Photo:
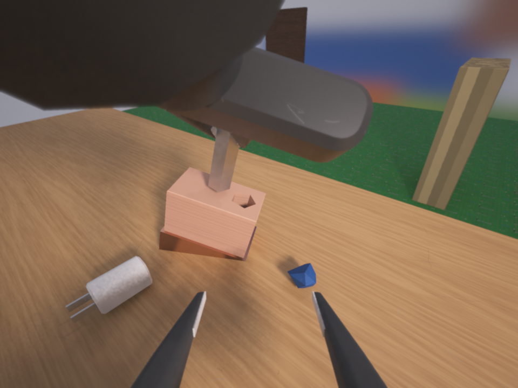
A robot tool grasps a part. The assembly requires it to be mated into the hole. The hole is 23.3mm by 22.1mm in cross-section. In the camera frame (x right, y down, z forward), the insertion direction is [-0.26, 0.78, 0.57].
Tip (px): (219, 185)
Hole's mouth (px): (243, 199)
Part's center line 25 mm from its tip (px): (223, 163)
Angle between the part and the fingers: 50°
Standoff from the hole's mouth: 5.2 mm
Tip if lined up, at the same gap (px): (244, 195)
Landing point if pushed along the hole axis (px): (218, 190)
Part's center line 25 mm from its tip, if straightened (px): (223, 162)
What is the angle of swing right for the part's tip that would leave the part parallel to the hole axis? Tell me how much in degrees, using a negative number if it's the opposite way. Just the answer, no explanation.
-1
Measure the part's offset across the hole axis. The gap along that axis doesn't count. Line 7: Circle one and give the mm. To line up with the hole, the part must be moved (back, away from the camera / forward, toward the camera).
Forward, toward the camera, 5.3 mm
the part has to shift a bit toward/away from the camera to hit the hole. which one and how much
toward, 5.3 mm
